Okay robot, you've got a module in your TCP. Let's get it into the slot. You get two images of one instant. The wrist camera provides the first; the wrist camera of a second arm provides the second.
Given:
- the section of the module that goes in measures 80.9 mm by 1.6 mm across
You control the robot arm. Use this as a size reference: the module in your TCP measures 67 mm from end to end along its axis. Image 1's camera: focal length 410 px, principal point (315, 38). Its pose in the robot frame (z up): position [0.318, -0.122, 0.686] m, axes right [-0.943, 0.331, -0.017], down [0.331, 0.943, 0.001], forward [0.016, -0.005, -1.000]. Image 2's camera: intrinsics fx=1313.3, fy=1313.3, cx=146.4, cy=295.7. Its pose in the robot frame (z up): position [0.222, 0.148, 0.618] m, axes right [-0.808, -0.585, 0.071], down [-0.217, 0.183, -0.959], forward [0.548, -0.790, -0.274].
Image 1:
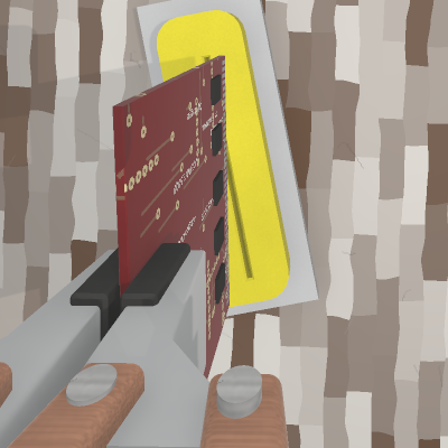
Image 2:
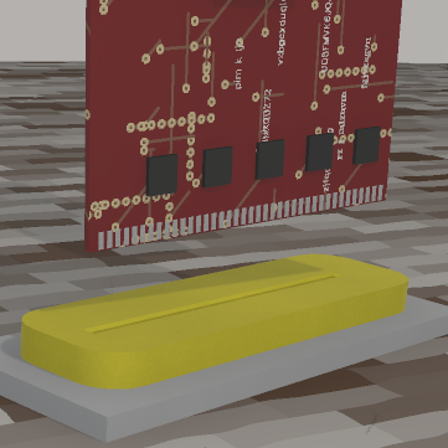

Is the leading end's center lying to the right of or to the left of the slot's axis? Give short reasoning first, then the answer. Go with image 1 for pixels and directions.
Leading end at (224, 182), slot at (227, 168)
Gap along the axis ≈ 17.6 mm
Pushed straight in, it lands at (236, 164)
Its miss has a component of 9.0 px right
Scale that way ≈ 2.77 px/mm
Offset = 9.0 / 2.77 = 3.2 mm
Answer: right

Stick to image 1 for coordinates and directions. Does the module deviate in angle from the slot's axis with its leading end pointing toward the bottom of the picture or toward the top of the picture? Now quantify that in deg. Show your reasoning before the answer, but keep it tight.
Leading end at (224, 182)
30 mm back along its center line: (197, 234)
If it were straight, that would be at (195, 225)
The difference has a component of 8.7 px toward the bottom of the picture
At about 4.11 px/mm, that's 8.7 / 4.11 = 2.1 mm
Its back end leans asin(2.1 / 30) = 4° that way, so its leading end points toward the top of the picture
Answer: 4° up

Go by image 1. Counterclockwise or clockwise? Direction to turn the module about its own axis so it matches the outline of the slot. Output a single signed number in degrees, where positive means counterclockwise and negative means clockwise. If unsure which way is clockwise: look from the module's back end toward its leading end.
11

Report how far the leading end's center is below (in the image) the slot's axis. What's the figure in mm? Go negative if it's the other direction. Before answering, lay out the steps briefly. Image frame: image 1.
Leading end at (224, 182), slot at (227, 168)
Gap along the axis ≈ 17.6 mm
Pushed straight in, it lands at (236, 164)
Its miss has a component of 3.2 px toward the top of the picture
Scale that way ≈ 2.78 px/mm
Offset = 3.2 / 2.78 = 1.2 mm
Answer: -1.2

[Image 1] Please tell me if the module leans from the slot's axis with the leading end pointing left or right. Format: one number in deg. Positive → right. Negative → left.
-1

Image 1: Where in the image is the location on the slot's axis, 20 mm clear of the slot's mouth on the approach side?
(212, 188)

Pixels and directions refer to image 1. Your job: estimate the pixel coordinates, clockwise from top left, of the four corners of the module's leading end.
(219, 61), (225, 61), (229, 298), (224, 298)

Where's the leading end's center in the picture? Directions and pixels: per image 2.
(246, 224)

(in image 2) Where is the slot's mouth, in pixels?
(225, 299)

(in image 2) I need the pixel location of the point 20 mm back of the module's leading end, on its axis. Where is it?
(251, 132)

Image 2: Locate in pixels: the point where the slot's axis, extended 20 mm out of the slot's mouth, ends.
(233, 210)

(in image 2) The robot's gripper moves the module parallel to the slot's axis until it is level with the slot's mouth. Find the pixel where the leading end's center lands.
(239, 303)

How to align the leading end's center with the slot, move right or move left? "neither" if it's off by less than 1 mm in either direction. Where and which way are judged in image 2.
left

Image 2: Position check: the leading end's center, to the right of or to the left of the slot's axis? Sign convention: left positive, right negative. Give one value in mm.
-3.0
